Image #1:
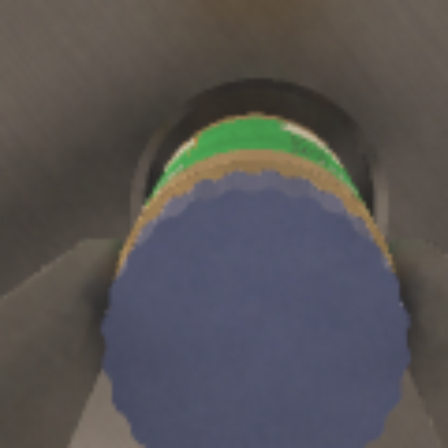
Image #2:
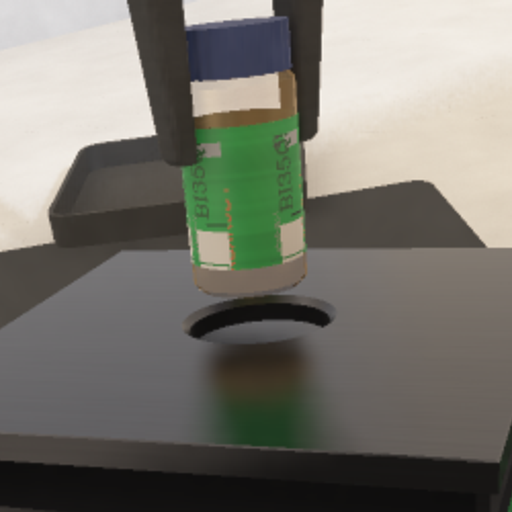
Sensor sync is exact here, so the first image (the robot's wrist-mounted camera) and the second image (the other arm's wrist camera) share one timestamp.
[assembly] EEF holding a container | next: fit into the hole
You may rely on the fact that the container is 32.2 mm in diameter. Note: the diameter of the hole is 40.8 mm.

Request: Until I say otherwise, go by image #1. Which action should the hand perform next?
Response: It's lined up and straight, so slide it straight in.
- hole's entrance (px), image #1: (259, 207)
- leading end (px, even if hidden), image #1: (254, 211)
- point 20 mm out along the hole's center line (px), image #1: (259, 232)
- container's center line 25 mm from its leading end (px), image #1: (255, 245)
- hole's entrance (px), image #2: (258, 318)
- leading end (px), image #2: (251, 283)
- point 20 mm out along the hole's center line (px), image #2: (253, 249)
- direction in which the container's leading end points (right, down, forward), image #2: [0.10, 0.89, 0.44]
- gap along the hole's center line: 10.1 mm
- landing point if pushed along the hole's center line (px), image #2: (254, 317)
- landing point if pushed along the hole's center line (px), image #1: (254, 200)
